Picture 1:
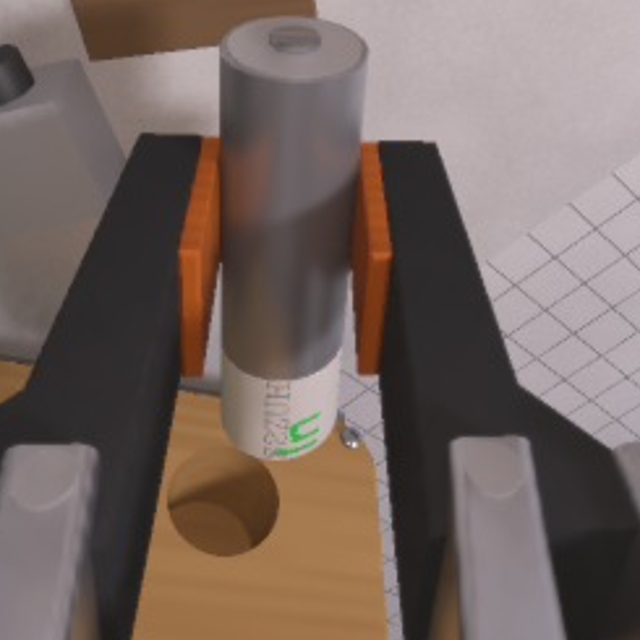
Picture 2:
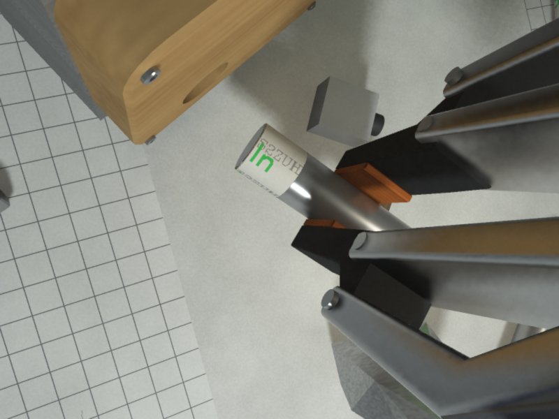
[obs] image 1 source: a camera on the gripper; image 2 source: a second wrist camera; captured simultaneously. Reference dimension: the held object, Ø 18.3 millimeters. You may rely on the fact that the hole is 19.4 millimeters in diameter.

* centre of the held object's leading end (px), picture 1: x=279, y=409
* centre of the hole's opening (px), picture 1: x=224, y=497
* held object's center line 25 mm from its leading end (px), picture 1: x=284, y=290
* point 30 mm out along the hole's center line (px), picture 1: x=275, y=381
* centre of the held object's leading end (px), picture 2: x=249, y=145
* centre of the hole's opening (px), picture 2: x=205, y=83
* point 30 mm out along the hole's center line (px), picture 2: x=267, y=154
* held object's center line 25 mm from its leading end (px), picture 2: x=309, y=187
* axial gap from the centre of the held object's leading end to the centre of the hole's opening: 24 mm
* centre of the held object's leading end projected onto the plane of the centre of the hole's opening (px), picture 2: x=199, y=88
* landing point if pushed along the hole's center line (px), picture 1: x=238, y=499

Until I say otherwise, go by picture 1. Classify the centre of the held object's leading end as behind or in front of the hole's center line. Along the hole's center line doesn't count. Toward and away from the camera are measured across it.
behind

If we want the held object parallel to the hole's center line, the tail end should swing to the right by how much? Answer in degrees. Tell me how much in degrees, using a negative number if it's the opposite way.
15
